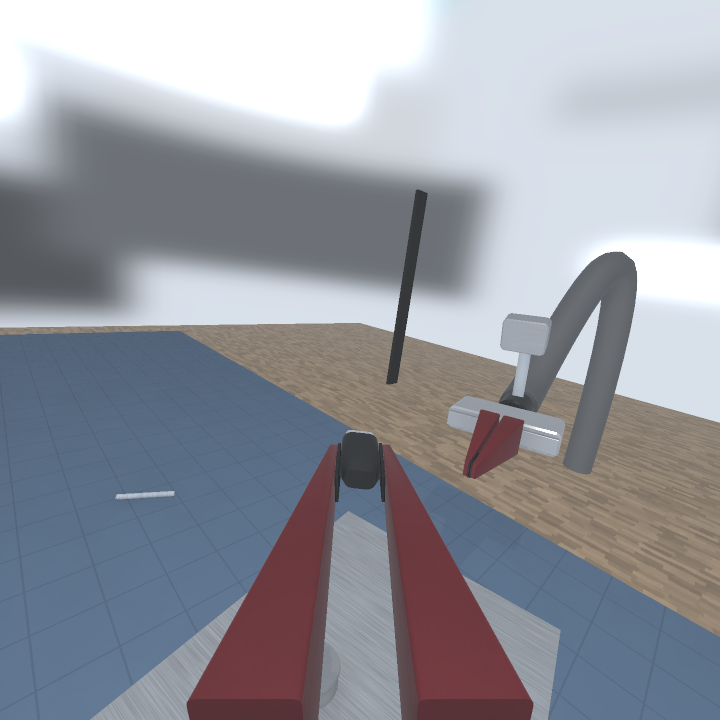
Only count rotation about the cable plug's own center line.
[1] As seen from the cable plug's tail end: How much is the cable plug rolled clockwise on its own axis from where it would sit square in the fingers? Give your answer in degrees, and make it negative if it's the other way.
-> 7
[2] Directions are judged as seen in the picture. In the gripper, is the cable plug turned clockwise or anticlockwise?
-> clockwise
